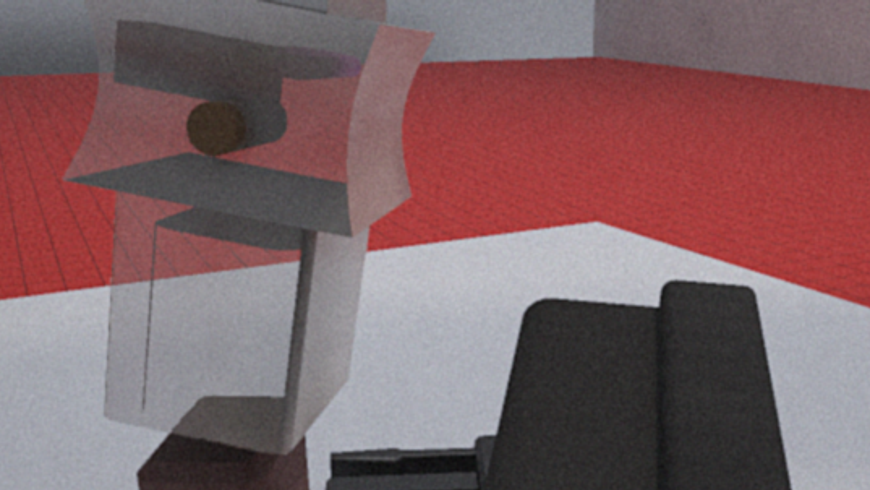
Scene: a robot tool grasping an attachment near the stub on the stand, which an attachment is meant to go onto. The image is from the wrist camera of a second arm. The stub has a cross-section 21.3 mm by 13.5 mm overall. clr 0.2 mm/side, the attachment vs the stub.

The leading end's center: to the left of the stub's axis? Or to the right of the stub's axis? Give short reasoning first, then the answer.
Leading end at [238, 397], stub at [224, 426]
Gap along the axis ≈ 3.4 mm
Pushed straight on, it lands at [241, 426]
Its miss has a component of 16.9 px to the right
Scale that way ≈ 9.61 px/mm
Offset = 16.9 / 9.61 = 1.8 mm
Final answer: right

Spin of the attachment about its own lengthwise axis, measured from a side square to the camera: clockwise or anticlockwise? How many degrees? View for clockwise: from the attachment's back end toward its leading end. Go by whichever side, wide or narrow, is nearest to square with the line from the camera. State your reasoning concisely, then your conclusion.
Across its leading end, its midline runs from [154, 380] to [322, 414]
Square to the camera, that would run from [147, 388] to [325, 406]
So it's rolled about 17° clockwise
Final answer: clockwise, 17°

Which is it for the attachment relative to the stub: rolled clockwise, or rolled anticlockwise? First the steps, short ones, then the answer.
Across its leading end, its midline runs from [154, 380] to [322, 414]
Matched to the stub, that would run from [152, 381] to [323, 412]
So it's rolled about 3° clockwise
Final answer: clockwise

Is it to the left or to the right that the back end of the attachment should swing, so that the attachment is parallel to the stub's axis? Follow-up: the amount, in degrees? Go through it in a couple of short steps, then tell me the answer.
Leading end at [238, 397]
30 mm back along its center line: [267, 107]
If it were straight, that would be at [207, 103]
The difference has a component of 59.3 px to the right
At about 10.7 px/mm, that's 59.3 / 10.7 = 5.5 mm
Its back end leans asin(5.5 / 30) = 11° that way, so its leading end points to the left
Final answer: left, 11°

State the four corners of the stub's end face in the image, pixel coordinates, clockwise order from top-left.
[202, 395], [290, 396], [249, 463], [146, 461]

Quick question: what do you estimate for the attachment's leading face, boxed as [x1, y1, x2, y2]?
[98, 348, 350, 458]

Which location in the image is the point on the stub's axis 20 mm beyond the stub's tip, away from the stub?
[203, 242]

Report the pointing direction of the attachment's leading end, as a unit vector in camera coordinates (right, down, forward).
[-0.18, 0.92, 0.34]

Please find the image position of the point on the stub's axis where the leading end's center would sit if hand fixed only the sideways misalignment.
[220, 397]
